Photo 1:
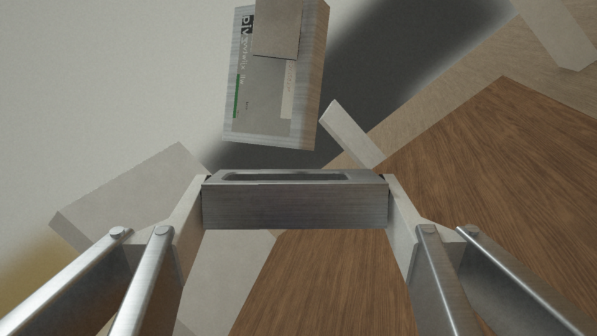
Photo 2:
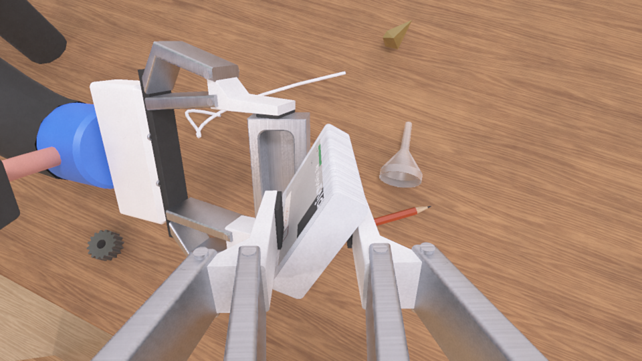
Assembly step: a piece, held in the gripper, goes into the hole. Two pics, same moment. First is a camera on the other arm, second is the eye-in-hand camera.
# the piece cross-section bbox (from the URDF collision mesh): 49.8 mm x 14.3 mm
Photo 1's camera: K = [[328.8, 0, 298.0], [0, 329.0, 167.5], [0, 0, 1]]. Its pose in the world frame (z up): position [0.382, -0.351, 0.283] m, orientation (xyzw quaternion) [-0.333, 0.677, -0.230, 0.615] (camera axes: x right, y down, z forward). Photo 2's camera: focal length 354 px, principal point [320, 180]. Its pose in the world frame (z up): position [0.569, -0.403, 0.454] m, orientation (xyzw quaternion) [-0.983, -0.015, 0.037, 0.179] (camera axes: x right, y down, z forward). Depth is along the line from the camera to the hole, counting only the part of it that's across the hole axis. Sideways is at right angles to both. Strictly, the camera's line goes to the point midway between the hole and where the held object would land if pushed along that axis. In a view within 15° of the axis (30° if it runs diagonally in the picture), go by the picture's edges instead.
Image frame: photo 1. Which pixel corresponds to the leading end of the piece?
[266, 145]

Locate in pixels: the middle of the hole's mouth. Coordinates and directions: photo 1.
[286, 175]

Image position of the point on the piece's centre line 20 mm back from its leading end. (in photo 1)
[270, 106]

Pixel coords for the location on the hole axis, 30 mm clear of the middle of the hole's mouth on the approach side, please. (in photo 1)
[286, 108]

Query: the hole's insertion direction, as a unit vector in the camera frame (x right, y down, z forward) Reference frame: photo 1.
[0.00, 0.99, 0.17]

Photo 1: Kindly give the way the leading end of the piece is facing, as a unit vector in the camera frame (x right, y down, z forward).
[-0.11, 0.99, 0.06]

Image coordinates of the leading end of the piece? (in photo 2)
[314, 167]

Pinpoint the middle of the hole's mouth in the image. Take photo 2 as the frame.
[277, 177]

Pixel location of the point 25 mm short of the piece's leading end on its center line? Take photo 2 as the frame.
[315, 190]

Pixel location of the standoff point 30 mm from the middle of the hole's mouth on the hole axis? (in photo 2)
[266, 199]

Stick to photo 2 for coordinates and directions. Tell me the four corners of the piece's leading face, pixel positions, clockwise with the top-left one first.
[327, 122], [351, 135], [303, 206], [281, 196]

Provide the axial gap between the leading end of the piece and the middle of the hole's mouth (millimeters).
12

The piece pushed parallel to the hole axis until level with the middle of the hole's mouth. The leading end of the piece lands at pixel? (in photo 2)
[316, 160]

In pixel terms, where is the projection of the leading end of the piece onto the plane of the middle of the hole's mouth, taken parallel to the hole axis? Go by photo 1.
[266, 167]

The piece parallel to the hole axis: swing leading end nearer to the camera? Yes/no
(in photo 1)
No

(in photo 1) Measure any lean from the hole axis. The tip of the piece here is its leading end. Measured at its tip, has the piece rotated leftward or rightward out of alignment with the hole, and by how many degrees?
Leftward, 7°

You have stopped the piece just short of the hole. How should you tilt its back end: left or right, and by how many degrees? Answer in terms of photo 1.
Left, 7°

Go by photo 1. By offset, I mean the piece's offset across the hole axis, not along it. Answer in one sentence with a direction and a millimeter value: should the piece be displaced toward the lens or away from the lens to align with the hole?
It should be displaced 23 mm toward the lens.

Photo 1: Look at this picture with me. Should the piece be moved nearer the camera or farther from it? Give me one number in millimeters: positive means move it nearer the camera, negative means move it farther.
+23 mm

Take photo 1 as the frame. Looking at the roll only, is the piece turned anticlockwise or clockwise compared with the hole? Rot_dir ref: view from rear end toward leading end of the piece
Clockwise

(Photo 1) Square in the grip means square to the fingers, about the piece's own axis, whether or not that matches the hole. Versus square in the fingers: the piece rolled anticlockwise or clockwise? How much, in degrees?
31° clockwise

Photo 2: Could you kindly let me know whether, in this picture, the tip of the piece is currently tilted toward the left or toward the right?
The tip is tilted toward the left.

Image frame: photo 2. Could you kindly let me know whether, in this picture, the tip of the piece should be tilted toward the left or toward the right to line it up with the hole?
The tip should be tilted toward the right.
